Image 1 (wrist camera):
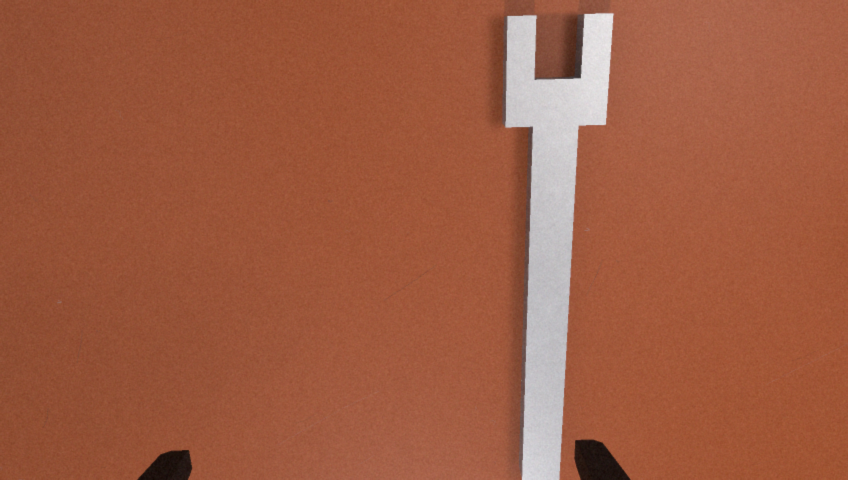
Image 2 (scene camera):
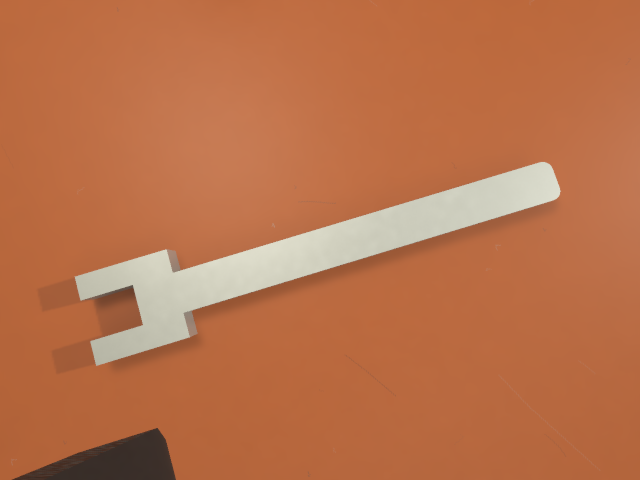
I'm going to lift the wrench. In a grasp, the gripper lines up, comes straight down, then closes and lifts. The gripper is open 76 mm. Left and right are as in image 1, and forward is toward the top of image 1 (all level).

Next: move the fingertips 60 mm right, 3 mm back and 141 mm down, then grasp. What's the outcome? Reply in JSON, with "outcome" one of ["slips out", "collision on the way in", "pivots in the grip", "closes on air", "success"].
{"outcome": "success"}

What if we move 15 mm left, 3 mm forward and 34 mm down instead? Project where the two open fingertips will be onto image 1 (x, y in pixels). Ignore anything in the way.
[175, 358] and [480, 350]

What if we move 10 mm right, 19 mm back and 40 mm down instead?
[287, 419] and [570, 411]

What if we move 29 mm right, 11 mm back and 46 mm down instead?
[360, 380] and [637, 373]

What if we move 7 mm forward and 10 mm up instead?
[165, 466] and [591, 455]
